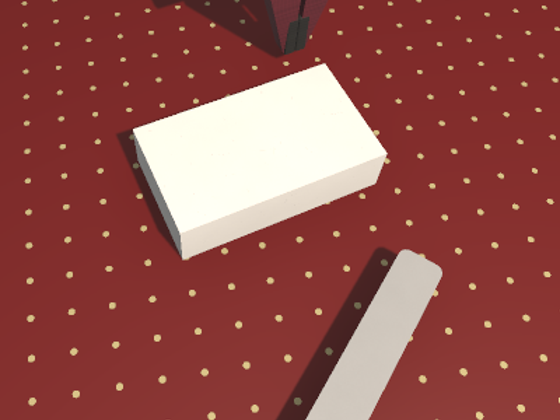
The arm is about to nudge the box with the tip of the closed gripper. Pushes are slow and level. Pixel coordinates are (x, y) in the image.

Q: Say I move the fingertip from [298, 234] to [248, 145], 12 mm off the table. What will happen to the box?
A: It slides along with almost no turn.

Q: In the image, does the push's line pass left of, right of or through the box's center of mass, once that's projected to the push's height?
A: Through it

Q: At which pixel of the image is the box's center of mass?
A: [257, 157]
